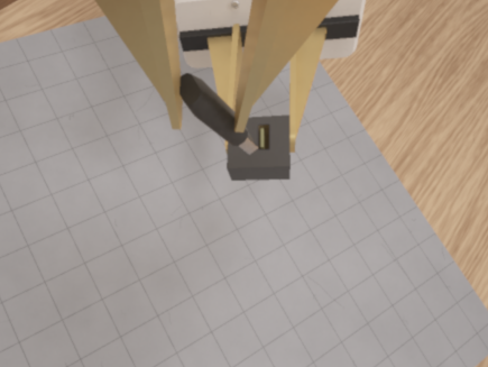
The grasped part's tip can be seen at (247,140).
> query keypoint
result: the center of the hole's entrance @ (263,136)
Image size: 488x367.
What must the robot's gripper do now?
Swing the grasped part's tail end 18° right, pivoting on its tip. Turn it 30° clockwise, as seen from its tail end. Shift the grasped part 7.4 mm right and 13.9 mm farther from the camera. Then guide it straight in.
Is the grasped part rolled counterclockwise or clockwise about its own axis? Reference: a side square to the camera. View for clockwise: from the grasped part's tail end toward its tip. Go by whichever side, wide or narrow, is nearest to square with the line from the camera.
Clockwise
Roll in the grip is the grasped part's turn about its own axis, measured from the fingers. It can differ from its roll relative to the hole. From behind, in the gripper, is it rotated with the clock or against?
against
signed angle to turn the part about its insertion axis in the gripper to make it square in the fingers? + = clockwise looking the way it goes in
+31°
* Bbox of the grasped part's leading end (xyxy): [236, 126, 258, 155]
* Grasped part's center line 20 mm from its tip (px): (224,120)
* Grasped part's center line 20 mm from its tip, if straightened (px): (241,116)
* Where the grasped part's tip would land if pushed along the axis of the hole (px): (252,166)
